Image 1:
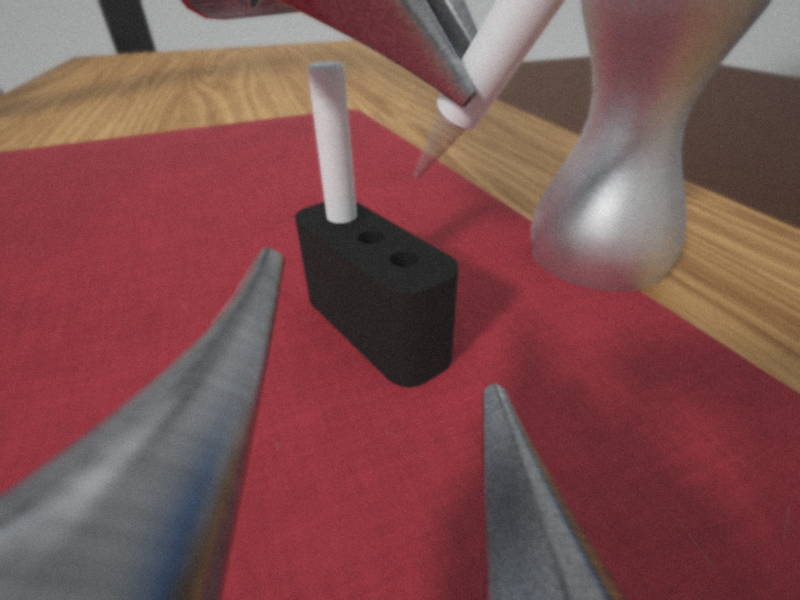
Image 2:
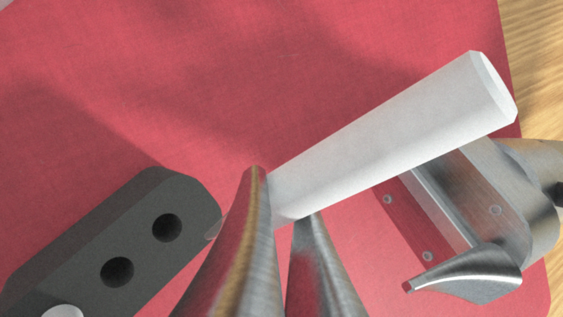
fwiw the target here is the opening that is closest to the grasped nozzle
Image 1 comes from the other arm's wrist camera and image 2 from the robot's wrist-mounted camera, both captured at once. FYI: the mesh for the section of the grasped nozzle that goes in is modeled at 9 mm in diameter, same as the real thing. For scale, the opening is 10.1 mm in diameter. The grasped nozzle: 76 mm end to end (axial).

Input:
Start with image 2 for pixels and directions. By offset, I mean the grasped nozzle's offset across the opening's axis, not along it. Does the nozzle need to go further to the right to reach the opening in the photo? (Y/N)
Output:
N
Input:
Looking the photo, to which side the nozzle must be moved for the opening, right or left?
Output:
Left
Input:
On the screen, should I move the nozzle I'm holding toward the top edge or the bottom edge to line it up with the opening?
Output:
bottom
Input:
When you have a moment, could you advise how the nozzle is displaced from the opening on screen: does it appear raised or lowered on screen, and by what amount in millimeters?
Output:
Raised, 3.9 mm
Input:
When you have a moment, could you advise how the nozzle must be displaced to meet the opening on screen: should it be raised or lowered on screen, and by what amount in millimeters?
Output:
Lowered, 3.9 mm
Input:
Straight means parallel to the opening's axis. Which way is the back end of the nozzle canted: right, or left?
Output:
It's canted right.
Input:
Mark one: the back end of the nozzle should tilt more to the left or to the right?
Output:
left
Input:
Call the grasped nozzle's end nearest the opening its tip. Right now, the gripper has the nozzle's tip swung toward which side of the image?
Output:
Left
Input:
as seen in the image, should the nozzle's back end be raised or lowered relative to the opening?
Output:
it should be lowered.
